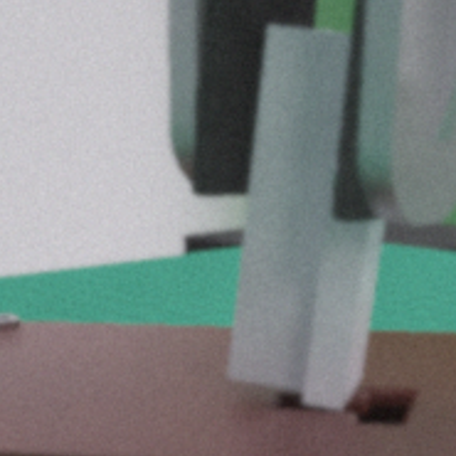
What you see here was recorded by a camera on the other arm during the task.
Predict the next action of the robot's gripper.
Tilt the held piece's top 8 degrees left and 3 degrees to the far side, pivoting on its leading end. Move the held piece 5 mm right and 4 mm to the near side. Then guide it straight in.
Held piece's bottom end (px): (291, 382)
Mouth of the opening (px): (340, 403)
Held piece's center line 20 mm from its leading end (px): (315, 202)
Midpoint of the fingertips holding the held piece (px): (313, 205)
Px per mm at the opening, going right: 9.4
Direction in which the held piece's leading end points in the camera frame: [-0.10, 0.94, 0.31]
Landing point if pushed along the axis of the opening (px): (291, 393)
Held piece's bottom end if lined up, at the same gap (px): (340, 392)
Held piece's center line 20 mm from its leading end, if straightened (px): (290, 199)
